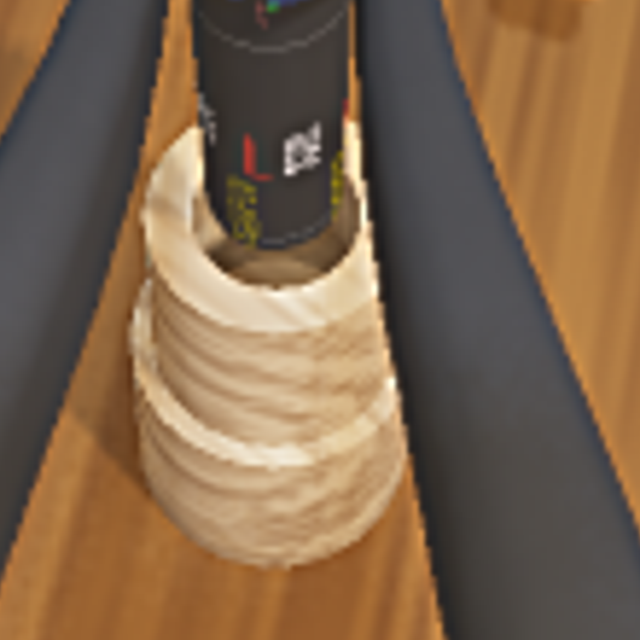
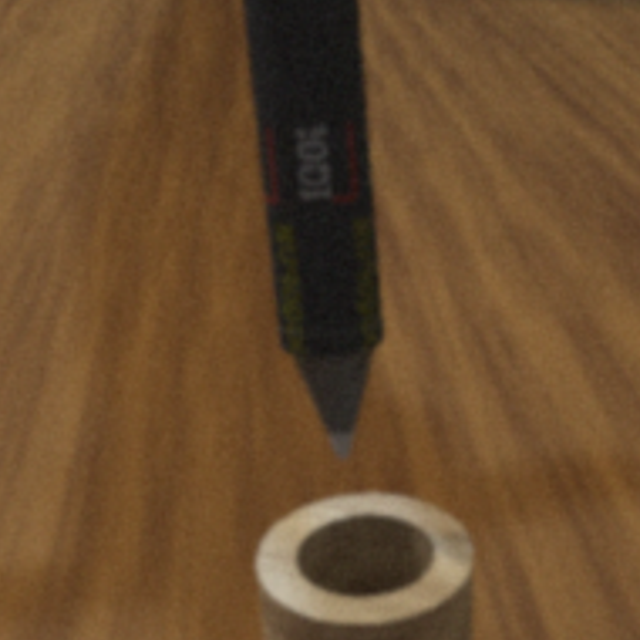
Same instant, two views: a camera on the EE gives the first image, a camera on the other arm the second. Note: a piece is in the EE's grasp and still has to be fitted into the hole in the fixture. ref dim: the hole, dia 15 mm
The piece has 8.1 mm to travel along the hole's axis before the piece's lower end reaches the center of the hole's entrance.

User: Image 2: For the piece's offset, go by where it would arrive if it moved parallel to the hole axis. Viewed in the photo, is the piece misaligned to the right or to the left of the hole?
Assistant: Left

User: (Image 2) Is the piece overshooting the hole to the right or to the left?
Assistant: left

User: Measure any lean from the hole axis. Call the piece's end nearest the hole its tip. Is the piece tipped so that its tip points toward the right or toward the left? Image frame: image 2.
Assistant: Its tip points toward the right.

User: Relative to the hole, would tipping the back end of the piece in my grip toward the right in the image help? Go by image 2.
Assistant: Yes

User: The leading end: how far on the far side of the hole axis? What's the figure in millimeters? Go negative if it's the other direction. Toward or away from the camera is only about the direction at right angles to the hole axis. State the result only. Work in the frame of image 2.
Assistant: 7

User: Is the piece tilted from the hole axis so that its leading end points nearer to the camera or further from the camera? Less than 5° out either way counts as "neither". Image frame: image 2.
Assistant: nearer

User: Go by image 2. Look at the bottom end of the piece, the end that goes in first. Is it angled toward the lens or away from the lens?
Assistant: toward
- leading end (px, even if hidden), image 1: [275, 241]
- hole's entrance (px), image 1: [276, 213]
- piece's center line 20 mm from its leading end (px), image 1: [273, 152]
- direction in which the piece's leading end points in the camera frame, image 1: [-0.02, 0.45, 0.89]
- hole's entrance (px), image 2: [365, 553]
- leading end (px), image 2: [343, 457]
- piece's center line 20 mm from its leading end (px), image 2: [326, 278]
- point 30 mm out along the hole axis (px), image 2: [354, 298]
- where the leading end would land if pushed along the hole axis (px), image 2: [346, 517]
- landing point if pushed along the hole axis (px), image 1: [274, 287]
